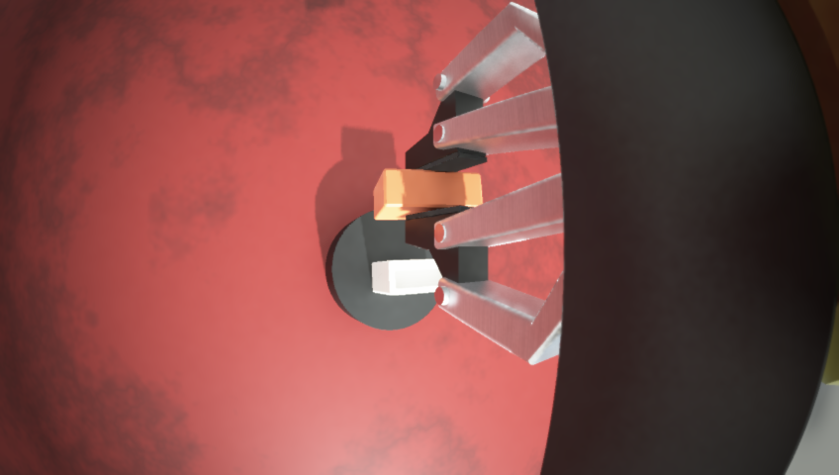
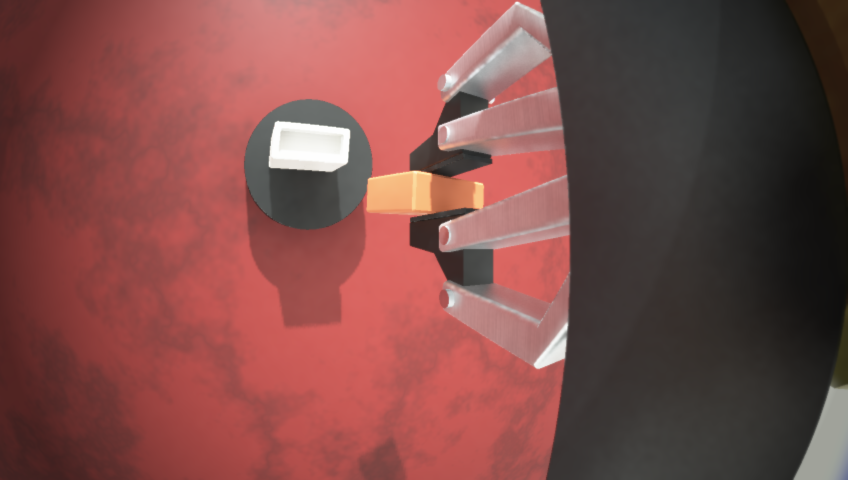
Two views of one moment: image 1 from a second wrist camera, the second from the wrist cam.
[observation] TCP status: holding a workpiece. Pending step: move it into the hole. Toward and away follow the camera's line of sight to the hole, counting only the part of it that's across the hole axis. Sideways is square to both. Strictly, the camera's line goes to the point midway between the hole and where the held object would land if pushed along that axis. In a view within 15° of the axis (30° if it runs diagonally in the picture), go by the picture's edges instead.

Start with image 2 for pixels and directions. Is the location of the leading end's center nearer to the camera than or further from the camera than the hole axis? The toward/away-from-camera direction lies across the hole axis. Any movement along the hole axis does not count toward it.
Further

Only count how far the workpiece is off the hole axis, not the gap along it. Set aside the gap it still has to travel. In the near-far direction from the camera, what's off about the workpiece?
It's too far from the camera.

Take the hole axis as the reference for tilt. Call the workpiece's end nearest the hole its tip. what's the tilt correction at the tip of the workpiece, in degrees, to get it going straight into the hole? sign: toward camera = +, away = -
-10.1°

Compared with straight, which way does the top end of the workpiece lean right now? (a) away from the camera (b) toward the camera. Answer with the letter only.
a

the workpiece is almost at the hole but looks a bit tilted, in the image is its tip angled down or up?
its tip is angled up.
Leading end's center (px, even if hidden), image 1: [415, 204]
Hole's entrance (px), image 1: [422, 276]
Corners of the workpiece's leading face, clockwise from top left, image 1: [375, 190], [451, 192], [453, 217], [375, 217]
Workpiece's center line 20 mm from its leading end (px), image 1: [432, 190]
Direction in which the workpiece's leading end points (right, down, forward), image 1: [-0.28, 0.10, 0.96]
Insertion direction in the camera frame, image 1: [-0.46, 0.10, 0.88]
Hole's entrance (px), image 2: [311, 142]
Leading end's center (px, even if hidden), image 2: [403, 198]
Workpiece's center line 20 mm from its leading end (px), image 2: [445, 196]
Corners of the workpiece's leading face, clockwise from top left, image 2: [368, 180], [433, 188], [432, 214], [367, 210]
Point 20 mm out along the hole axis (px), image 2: [321, 131]
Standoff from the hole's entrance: 4.53 cm
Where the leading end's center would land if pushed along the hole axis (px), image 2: [359, 203]
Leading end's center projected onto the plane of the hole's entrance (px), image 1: [374, 223]
